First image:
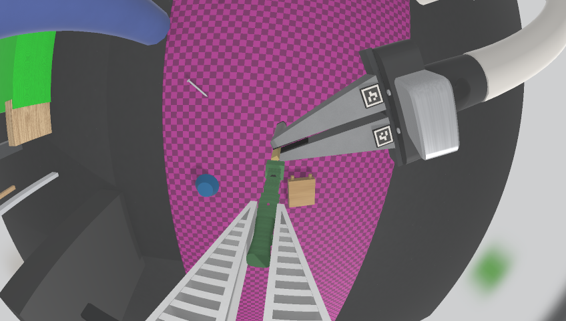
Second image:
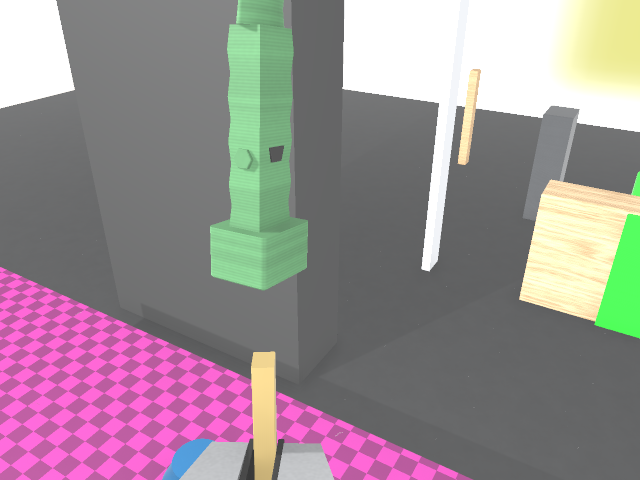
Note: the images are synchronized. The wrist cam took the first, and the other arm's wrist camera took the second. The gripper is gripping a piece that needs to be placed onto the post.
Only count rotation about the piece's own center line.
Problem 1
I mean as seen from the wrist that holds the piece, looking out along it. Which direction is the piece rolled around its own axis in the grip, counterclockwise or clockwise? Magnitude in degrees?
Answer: 0°

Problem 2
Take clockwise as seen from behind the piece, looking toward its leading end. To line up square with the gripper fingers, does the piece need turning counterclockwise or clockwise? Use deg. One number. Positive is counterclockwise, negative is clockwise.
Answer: 0

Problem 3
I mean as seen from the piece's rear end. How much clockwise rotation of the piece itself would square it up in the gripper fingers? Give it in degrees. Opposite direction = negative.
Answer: 0

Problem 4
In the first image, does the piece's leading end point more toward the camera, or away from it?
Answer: Away
